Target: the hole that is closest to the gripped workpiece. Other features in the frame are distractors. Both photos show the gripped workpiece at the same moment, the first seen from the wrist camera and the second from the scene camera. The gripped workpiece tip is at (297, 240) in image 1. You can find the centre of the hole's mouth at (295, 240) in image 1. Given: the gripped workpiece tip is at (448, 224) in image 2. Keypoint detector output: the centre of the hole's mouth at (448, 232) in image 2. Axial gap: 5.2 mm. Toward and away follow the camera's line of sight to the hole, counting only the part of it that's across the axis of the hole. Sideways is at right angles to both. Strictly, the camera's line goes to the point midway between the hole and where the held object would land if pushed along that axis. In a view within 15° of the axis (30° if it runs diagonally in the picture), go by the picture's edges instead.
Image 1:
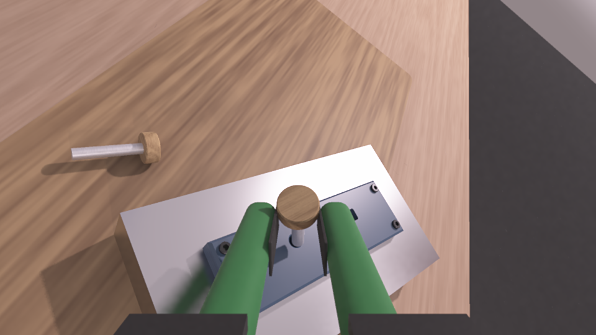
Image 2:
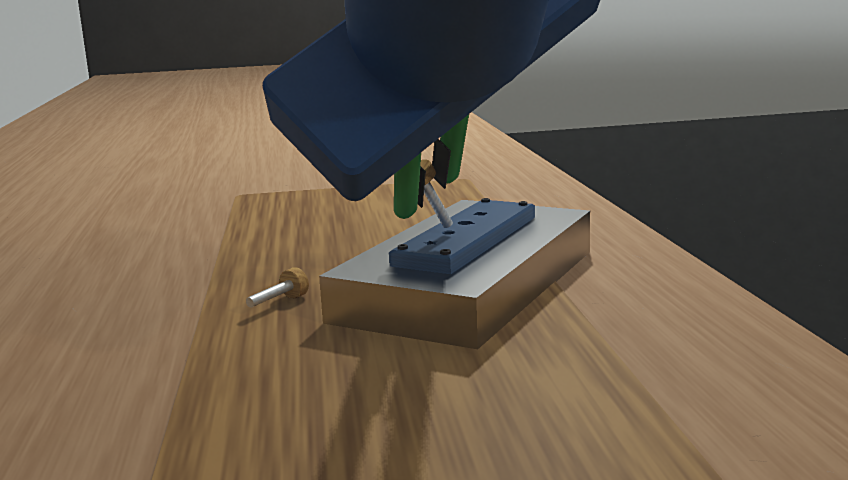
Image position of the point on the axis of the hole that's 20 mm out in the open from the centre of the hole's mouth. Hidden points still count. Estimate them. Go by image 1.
(316, 225)

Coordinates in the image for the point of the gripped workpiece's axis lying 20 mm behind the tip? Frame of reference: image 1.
(297, 223)

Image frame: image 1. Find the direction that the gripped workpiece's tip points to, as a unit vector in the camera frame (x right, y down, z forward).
[0.00, 0.55, 0.84]

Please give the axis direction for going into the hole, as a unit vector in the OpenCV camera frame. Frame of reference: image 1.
[-0.48, 0.48, 0.73]

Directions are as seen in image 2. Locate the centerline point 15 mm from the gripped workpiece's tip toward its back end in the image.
(436, 203)

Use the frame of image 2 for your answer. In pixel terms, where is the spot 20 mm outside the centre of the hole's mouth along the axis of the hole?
(447, 197)

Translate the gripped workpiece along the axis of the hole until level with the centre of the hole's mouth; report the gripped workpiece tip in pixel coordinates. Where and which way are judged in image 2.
(448, 233)

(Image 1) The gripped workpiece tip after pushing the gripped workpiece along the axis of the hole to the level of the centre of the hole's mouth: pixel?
(292, 244)

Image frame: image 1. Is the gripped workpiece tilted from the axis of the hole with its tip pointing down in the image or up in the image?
Down

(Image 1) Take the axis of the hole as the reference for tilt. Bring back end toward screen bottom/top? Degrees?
Toward screen bottom, 17.7°

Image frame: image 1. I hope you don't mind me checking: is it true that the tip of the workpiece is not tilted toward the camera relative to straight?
Yes

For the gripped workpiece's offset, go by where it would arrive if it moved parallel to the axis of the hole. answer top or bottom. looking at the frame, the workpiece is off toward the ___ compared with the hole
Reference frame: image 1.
bottom

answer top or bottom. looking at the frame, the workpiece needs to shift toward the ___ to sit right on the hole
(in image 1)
top

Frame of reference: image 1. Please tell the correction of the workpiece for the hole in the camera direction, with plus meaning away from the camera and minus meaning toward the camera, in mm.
+2.4 mm

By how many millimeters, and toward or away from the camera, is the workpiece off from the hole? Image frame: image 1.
2.4 mm toward the camera.
